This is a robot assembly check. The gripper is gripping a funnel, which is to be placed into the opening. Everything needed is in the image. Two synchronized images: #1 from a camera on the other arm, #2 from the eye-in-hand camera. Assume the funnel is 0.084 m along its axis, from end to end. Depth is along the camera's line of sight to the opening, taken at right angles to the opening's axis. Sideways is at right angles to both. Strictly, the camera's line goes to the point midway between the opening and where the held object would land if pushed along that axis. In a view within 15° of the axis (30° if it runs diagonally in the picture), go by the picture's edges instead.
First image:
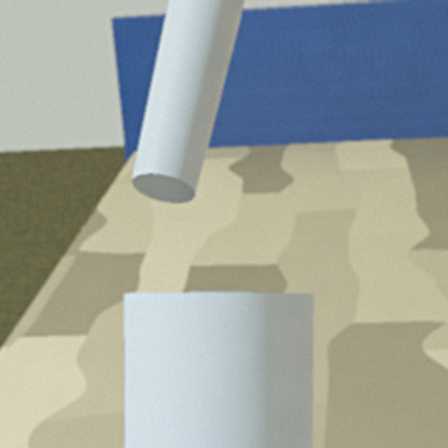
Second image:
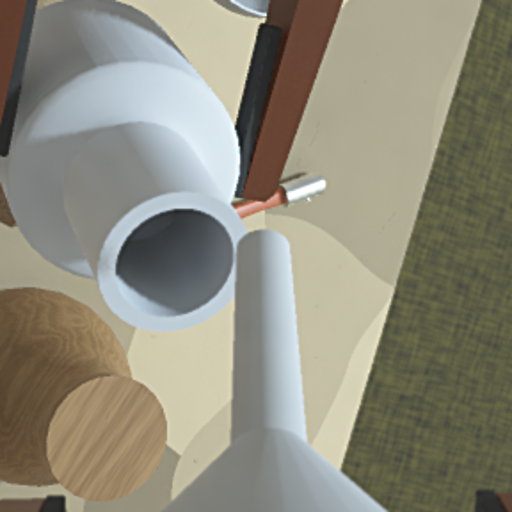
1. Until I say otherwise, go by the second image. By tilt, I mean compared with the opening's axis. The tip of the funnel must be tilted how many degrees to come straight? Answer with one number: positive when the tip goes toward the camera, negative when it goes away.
-5°

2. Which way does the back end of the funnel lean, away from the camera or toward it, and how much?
Away from the camera, 5 degrees.

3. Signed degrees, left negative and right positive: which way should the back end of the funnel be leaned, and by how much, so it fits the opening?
+22°

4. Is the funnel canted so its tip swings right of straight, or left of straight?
Right

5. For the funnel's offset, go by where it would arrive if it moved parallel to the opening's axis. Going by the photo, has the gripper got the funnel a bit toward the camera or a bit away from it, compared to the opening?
A bit toward the camera, 2 mm.

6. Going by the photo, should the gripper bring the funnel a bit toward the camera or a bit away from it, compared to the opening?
A bit away from the camera, 2 mm.
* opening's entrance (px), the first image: [219, 294]
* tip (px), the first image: [163, 188]
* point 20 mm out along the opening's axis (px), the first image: [219, 140]
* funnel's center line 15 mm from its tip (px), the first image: [188, 80]
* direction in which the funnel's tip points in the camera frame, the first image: [-0.20, 0.95, -0.23]
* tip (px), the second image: [262, 249]
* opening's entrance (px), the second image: [175, 264]
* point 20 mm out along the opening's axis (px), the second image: [212, 330]
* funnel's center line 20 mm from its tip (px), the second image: [265, 349]
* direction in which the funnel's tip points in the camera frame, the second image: [0.00, -0.75, 0.66]
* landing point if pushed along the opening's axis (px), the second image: [236, 210]
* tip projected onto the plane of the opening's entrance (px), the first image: [163, 292]
